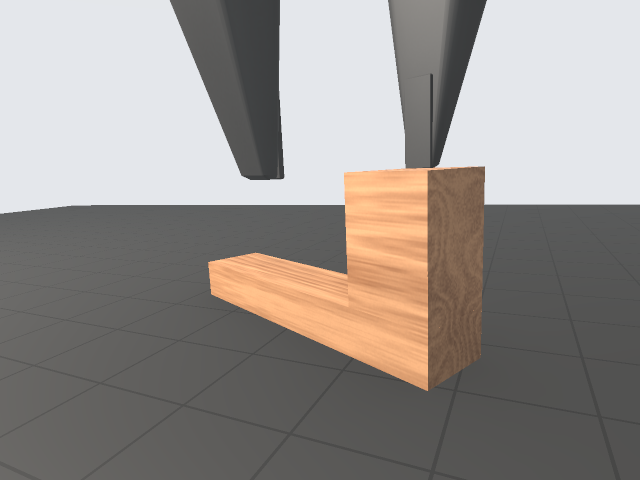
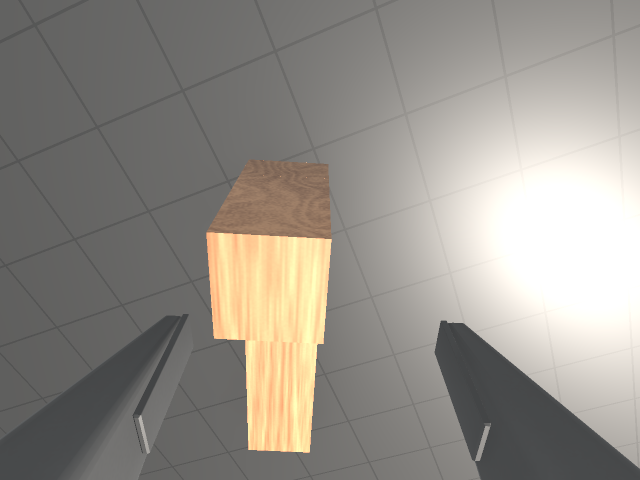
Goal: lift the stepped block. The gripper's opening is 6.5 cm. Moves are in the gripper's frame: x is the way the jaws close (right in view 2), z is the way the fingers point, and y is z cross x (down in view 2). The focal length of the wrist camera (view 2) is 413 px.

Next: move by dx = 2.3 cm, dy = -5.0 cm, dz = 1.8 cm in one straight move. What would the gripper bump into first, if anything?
The stepped block

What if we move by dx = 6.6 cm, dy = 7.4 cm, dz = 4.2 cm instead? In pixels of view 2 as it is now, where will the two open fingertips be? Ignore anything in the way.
(390, 408) and (538, 411)

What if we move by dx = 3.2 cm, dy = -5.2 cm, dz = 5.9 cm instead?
(318, 98) and (511, 103)

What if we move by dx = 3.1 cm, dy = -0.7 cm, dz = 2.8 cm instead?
(311, 259) and (515, 264)

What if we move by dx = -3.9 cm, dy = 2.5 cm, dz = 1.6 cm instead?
(95, 355) and (294, 359)

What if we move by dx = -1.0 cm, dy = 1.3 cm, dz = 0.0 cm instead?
(161, 367) and (393, 373)
